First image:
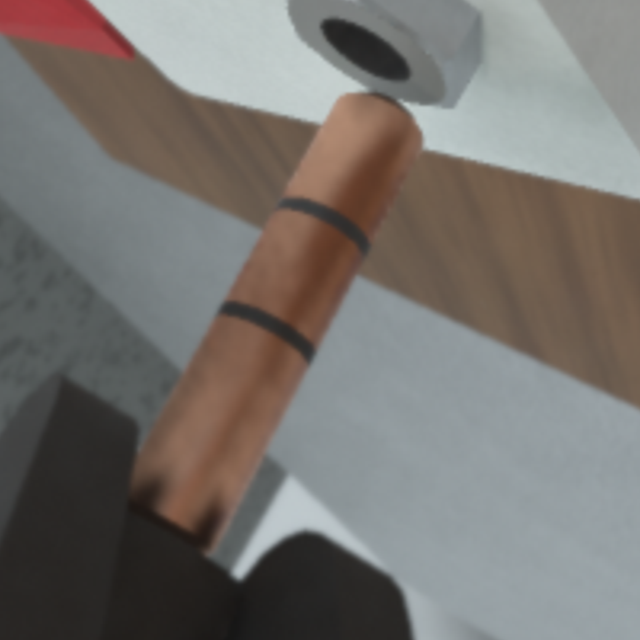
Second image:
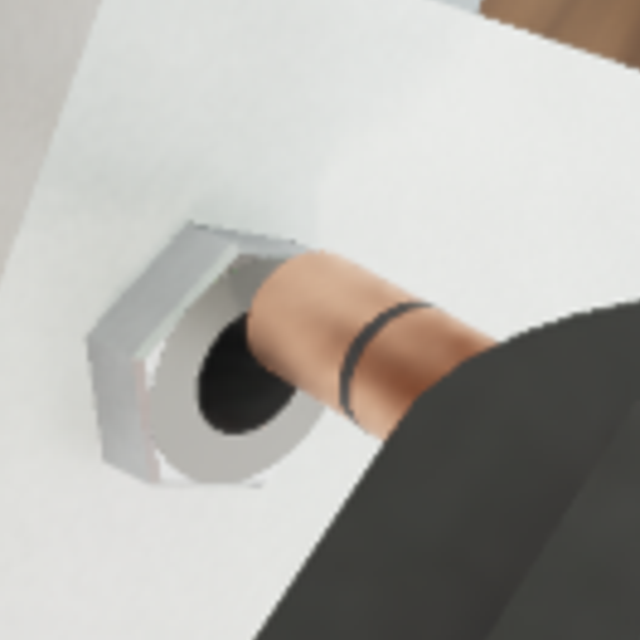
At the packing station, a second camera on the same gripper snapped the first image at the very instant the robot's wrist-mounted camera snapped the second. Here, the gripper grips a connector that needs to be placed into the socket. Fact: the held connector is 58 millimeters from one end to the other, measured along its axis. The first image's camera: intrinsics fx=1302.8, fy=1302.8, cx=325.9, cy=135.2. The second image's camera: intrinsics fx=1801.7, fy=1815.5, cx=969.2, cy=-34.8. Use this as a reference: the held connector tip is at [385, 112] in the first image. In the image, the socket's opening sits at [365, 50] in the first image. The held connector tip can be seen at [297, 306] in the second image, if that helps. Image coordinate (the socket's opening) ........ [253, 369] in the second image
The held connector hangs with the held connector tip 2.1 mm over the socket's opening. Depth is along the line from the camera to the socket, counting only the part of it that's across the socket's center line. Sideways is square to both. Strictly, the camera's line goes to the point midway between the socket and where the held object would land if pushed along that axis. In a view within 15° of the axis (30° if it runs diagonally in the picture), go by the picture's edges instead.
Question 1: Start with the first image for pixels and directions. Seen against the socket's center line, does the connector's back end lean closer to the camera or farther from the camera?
closer

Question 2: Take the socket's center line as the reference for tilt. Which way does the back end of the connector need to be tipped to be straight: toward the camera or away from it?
The back end needs to be tipped away from the camera.

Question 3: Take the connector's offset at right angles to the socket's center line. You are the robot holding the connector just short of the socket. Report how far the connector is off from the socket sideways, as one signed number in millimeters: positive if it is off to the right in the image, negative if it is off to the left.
+3.2 mm

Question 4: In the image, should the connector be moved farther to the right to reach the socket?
No

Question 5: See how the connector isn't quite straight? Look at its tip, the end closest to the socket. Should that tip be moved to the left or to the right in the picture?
Right

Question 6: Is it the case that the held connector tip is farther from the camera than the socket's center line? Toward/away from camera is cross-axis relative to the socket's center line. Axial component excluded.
yes

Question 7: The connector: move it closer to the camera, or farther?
Closer
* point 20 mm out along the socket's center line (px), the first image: [197, 318]
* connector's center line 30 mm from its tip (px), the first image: [155, 540]
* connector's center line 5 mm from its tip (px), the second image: [352, 339]
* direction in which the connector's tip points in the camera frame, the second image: [-0.76, -0.20, 0.62]
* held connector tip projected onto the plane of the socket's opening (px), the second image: [269, 295]
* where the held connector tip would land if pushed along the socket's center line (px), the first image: [401, 86]

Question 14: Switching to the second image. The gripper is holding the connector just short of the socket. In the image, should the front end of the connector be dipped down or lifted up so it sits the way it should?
down

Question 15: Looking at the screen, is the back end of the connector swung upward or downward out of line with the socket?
downward
